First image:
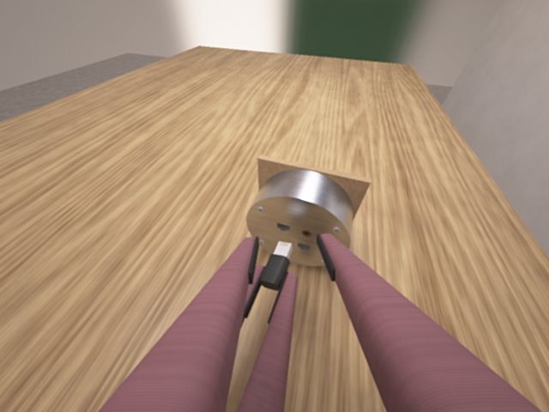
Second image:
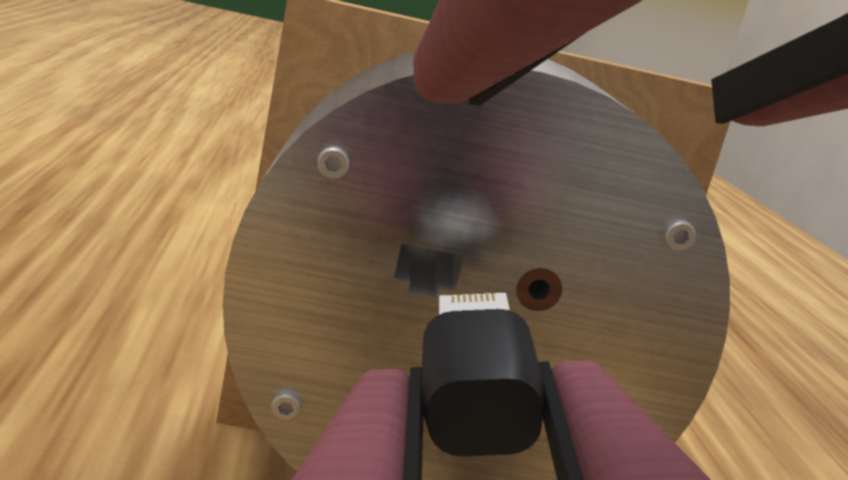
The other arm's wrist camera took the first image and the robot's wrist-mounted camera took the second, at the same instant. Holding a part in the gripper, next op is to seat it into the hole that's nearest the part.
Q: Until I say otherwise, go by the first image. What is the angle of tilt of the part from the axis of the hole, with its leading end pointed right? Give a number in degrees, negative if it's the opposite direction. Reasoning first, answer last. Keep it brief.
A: Leading end at (285, 244)
30 mm back along its center line: (273, 274)
If it were straight, that would be at (275, 275)
The difference has a component of 1.4 px left
At about 1.29 px/mm, that's 1.4 / 1.29 = 1.1 mm
Its rear end leans asin(1.1 / 30) = 2° that way, so its leading end points right
Answer: 2

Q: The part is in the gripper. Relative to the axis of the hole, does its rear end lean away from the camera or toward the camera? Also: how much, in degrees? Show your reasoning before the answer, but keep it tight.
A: If it were straight, the part would be seen about 57° from end-on
It's seen about 57° from end-on
Its rear end leans 57 - 57 = 0°
Answer: 0°

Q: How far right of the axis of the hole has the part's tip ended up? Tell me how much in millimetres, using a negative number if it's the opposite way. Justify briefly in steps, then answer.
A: Leading end at (285, 244), hole at (283, 226)
Gap along the axis ≈ 17.7 mm
Pushed straight in, it lands at (291, 229)
Its miss has a component of 8.3 px right
Scale that way ≈ 1.08 px/mm
Offset = 8.3 / 1.08 = 7.7 mm
Answer: 7.7

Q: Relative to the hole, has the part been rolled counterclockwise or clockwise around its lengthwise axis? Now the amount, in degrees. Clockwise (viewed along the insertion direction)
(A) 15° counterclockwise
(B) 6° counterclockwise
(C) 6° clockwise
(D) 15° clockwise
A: A

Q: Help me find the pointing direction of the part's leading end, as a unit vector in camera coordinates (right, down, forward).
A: [0.35, -0.66, 0.66]

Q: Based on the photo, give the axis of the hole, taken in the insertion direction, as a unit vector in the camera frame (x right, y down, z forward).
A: [0.32, -0.68, 0.66]

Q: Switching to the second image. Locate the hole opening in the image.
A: (428, 267)

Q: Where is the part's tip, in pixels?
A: (473, 311)

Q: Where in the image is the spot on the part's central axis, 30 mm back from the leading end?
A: (481, 387)

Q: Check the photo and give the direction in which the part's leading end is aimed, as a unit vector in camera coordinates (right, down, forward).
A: [0.01, -0.29, 0.96]

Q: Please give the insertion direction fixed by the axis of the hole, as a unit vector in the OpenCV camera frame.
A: [-0.02, -0.31, 0.95]

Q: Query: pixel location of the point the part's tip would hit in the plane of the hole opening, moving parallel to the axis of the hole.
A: (466, 276)
